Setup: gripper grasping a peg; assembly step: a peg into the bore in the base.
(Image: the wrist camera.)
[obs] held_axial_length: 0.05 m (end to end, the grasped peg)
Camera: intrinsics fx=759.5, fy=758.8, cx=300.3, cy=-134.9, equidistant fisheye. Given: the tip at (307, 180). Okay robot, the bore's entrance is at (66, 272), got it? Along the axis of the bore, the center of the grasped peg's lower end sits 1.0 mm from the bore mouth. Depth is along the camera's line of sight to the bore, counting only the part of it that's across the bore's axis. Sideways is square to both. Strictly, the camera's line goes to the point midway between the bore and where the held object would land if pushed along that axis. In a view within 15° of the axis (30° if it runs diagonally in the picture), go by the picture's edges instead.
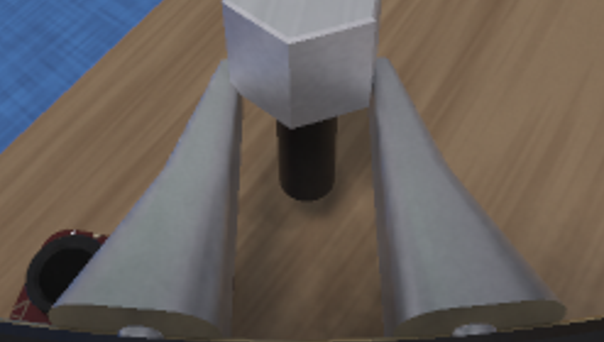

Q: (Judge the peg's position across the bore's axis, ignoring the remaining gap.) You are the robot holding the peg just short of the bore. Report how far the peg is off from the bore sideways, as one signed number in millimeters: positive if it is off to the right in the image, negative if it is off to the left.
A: +47.3 mm
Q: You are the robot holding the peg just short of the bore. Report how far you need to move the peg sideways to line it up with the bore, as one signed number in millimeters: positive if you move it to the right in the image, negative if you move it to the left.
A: -47.3 mm
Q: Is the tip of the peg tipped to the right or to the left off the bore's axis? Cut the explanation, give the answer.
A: Left
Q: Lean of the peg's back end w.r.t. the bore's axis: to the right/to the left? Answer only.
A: Right
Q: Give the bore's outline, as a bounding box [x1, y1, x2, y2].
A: [37, 245, 95, 301]
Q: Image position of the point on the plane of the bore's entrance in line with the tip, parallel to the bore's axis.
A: (308, 183)
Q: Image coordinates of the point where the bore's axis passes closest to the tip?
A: (63, 270)
